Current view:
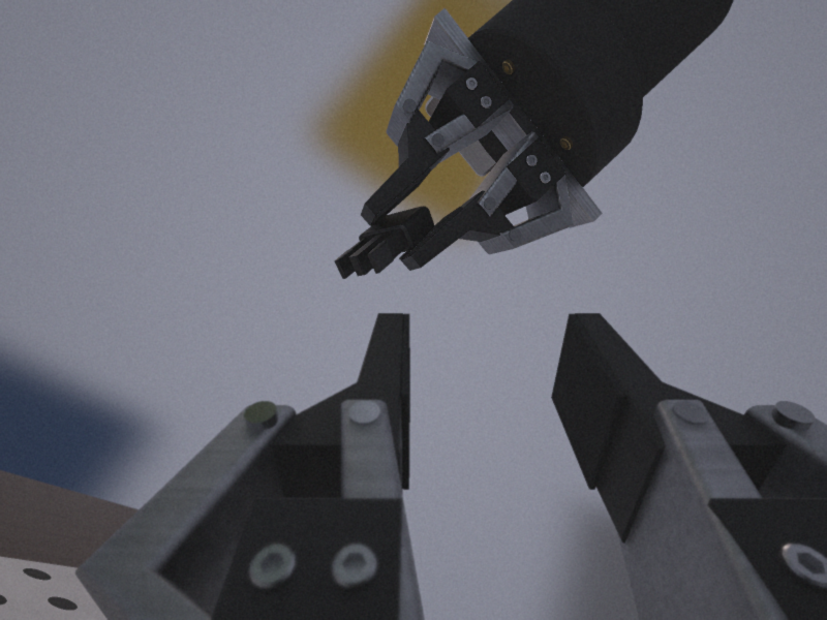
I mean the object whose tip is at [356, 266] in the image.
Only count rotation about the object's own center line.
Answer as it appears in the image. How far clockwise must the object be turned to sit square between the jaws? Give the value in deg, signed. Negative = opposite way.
-24
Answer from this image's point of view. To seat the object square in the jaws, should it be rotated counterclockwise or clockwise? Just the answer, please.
Counterclockwise
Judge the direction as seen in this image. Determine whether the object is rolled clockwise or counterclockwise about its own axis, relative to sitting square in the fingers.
Clockwise
